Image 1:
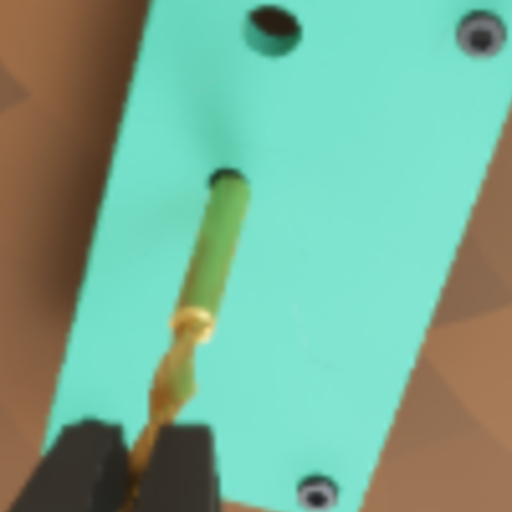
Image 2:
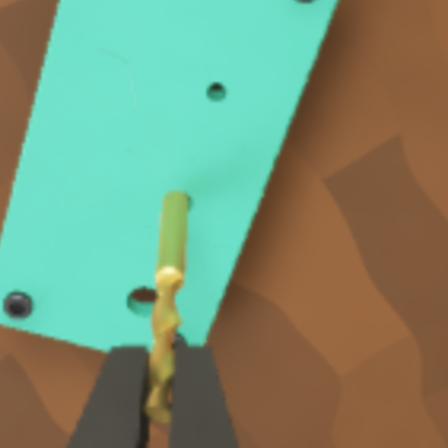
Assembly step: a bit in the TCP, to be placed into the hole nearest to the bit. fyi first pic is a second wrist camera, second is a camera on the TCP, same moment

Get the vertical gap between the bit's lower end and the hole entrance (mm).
0.2 mm

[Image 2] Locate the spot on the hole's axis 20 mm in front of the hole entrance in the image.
(175, 268)

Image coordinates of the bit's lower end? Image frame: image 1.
(231, 190)

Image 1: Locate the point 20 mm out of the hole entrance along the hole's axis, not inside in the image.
(192, 300)

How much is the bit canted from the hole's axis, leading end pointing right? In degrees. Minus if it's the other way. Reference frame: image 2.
0

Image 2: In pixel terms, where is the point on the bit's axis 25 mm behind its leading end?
(169, 286)

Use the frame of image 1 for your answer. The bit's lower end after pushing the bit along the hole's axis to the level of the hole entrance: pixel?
(232, 189)

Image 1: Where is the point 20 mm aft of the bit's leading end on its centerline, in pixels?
(198, 303)

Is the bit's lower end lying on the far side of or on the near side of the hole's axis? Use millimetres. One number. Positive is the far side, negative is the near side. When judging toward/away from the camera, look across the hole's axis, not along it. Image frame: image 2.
-0.6

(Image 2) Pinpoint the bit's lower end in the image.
(175, 200)

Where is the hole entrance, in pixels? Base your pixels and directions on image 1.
(227, 184)

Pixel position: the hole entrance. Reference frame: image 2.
(178, 203)

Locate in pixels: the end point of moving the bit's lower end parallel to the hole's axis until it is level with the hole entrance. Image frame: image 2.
(175, 200)

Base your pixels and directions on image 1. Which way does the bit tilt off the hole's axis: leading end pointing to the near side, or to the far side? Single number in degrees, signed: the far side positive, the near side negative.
1
